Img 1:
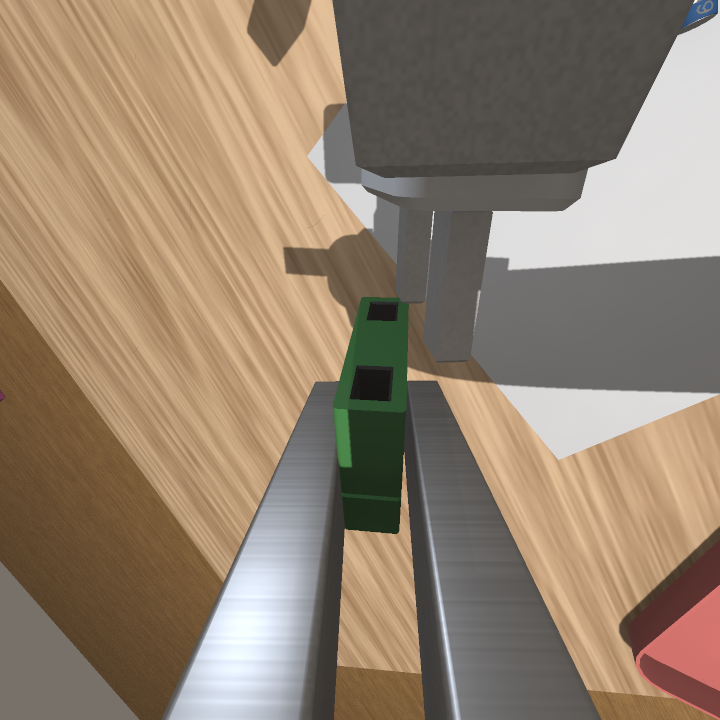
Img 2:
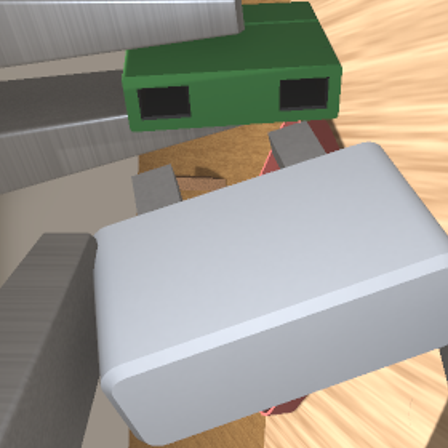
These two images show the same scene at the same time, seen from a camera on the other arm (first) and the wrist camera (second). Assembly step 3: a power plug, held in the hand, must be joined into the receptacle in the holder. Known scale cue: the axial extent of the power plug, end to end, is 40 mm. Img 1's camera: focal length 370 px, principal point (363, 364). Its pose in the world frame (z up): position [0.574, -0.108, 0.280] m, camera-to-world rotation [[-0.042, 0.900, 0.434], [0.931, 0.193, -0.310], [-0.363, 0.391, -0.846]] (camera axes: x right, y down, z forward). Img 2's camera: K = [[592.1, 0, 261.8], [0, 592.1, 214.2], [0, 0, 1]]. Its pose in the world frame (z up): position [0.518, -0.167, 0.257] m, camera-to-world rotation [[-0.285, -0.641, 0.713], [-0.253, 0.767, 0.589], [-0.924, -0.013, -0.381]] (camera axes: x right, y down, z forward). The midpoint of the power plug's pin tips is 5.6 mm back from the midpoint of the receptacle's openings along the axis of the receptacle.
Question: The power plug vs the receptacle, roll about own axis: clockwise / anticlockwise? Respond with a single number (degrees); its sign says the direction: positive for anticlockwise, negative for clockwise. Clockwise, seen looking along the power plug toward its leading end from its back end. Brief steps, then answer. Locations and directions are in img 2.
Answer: Across its leading end, its midline runs from (135, 184) to (306, 129)
Matched to the receptacle, that would run from (130, 170) to (307, 143)
So it's rolled about 11° anticlockwise
Answer: 11
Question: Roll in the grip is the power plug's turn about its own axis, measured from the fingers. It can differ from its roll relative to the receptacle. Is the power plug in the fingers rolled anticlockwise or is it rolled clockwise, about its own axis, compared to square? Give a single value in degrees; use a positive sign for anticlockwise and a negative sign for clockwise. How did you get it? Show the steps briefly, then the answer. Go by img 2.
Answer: Across its leading end, its midline runs from (135, 184) to (306, 129)
Square in the fingers, that would run from (131, 170) to (307, 142)
So it's rolled about 11° anticlockwise
Answer: 11
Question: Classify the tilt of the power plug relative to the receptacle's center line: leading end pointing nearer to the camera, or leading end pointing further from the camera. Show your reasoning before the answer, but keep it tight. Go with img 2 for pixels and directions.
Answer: Leading end at (221, 156)
30 mm back along its center line: (273, 294)
If it were straight, that would be at (238, 296)
The difference has a component of 4.9 px further from the camera
At about 5.74 px/mm, that's 4.9 / 5.74 = 0.9 mm
Its back end leans asin(0.9 / 30) = 2° that way, so its leading end points nearer to the camera
Answer: Nearer
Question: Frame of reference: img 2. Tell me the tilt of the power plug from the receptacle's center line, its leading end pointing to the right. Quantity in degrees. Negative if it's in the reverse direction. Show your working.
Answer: Leading end at (221, 156)
30 mm back along its center line: (273, 294)
If it were straight, that would be at (238, 296)
The difference has a component of 35.2 px to the right
At about 8.4 px/mm, that's 35.2 / 8.4 = 4.2 mm
Its back end leans asin(4.2 / 30) = 8° that way, so its leading end points to the left
Answer: -8
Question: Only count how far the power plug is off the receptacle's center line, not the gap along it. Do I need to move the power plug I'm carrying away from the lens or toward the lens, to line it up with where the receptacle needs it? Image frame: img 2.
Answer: I need to move it toward the lens.
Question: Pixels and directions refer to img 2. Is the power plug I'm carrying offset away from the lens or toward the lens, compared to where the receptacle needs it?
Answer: It's offset away from the lens.
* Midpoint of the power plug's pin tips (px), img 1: (423, 320)
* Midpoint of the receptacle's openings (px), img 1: (378, 341)
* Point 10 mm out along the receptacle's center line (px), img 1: (378, 284)
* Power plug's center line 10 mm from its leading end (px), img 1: (430, 251)
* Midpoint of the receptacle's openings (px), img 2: (234, 98)
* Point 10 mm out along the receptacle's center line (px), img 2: (240, 132)
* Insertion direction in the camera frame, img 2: [-0.12, -0.63, 0.77]
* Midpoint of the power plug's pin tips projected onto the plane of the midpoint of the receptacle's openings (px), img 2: (219, 137)
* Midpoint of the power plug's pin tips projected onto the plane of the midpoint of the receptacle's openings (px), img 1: (421, 352)
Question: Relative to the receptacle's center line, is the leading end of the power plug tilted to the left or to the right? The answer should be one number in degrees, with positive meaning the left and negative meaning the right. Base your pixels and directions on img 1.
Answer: 1
